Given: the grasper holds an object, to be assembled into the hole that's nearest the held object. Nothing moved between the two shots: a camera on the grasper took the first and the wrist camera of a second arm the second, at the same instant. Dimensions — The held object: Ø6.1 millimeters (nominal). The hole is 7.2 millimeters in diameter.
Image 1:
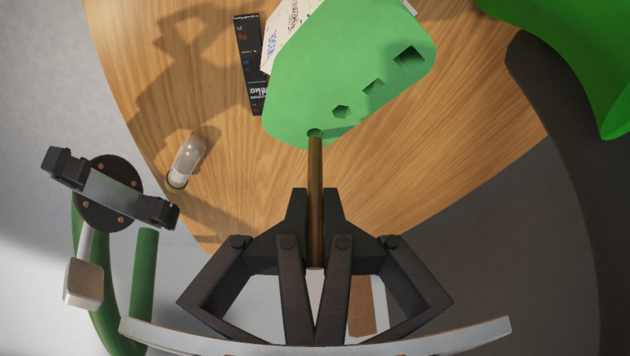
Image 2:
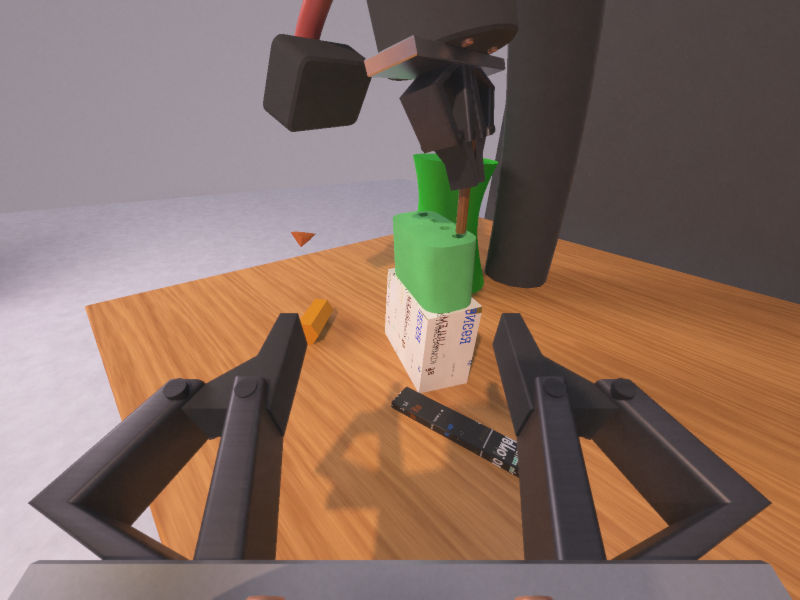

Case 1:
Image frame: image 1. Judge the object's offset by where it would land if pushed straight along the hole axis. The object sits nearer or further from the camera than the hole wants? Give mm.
Further, 1.4 mm.
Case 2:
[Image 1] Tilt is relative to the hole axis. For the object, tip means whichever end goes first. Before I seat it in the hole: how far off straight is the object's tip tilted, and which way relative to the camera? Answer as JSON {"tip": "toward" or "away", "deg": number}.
{"tip": "toward", "deg": 2}
